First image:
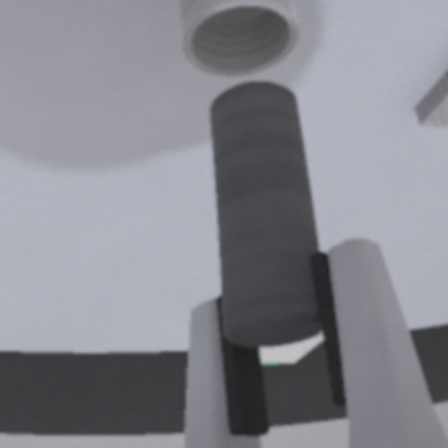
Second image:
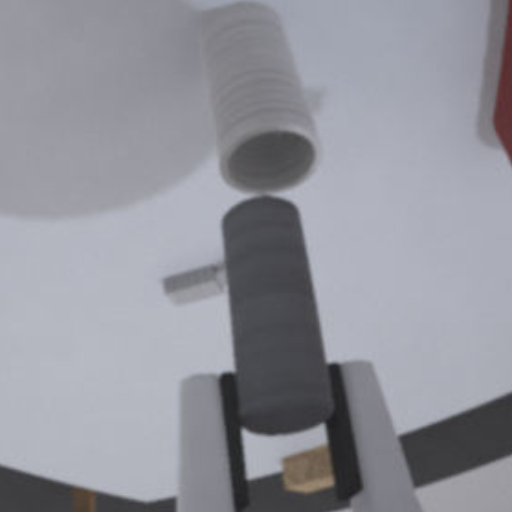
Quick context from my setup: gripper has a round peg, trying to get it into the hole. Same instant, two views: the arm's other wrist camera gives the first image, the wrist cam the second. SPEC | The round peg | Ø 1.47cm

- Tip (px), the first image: (253, 104)
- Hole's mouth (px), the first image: (241, 40)
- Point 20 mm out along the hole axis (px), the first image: (258, 140)
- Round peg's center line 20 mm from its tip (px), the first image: (265, 211)
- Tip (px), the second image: (260, 217)
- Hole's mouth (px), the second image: (271, 161)
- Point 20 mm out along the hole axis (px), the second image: (290, 250)
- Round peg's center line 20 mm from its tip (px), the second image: (273, 312)
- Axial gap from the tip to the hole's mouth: 9.5 mm
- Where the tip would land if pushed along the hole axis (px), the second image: (252, 178)
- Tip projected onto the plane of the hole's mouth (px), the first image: (245, 59)
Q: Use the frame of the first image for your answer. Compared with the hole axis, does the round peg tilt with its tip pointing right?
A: Yes
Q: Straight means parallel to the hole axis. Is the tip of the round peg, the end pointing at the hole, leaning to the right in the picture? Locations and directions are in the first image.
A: Yes
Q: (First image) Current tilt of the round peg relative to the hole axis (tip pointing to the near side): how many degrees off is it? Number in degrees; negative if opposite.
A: 0.0
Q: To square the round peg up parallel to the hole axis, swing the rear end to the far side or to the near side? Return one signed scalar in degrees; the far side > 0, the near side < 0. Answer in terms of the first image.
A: 0.0
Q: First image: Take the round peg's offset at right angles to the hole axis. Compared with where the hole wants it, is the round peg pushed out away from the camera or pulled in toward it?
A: Pushed out
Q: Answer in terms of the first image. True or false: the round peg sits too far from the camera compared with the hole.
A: True
